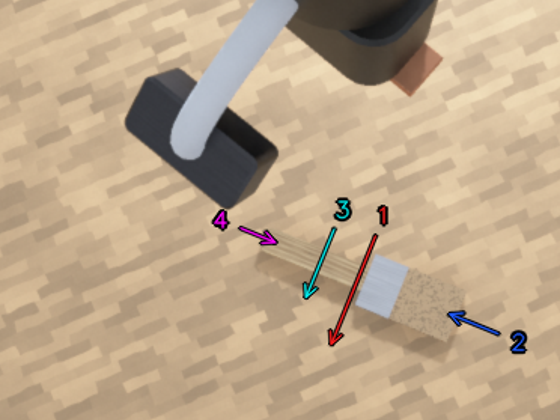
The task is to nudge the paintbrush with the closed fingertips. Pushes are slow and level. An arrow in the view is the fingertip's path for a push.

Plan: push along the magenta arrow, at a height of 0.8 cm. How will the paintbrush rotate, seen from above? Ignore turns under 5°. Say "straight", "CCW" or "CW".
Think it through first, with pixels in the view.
The push goes from (240, 228) to (274, 242).
In the view, it goes mostly right.
The center of mass is at (372, 282).
The push's line passes through the center of mass.
Pushing right, through the center of mass, slides it with almost no turn.
Answer: straight
